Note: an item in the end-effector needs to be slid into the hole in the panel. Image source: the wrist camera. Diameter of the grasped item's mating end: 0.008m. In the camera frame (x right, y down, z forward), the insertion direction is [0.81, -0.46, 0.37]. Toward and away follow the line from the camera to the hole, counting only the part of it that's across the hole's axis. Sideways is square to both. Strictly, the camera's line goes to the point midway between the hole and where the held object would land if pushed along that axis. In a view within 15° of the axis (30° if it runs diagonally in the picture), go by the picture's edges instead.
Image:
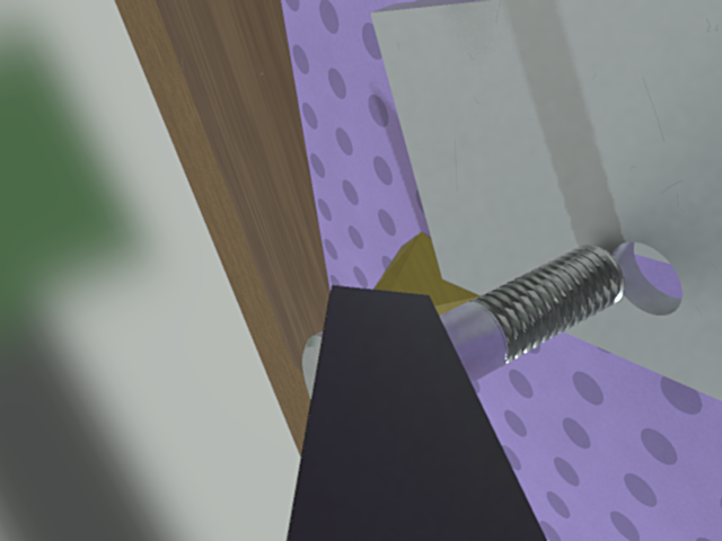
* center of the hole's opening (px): [644, 279]
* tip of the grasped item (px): [599, 273]
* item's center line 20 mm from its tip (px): [470, 341]
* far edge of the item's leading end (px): [581, 286]
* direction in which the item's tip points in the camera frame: [0.84, -0.36, 0.42]
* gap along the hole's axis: 1.4 mm
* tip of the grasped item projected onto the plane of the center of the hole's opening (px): [607, 268]

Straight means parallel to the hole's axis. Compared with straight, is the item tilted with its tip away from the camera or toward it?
It's tilted with its tip away from the camera.

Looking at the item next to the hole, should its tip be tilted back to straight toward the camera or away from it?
Its tip should be tilted back toward the camera.

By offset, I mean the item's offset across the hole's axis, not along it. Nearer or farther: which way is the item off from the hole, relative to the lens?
Farther
